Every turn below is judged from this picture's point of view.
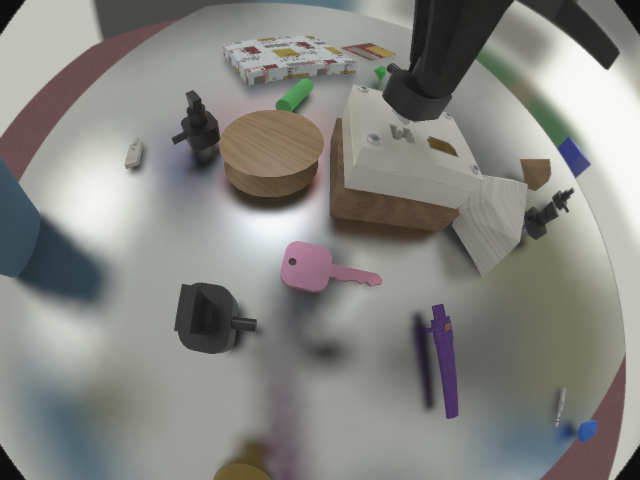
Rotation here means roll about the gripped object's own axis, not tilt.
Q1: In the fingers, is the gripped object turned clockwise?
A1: no
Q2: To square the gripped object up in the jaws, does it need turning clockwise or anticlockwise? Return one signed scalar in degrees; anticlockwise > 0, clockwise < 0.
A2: -31
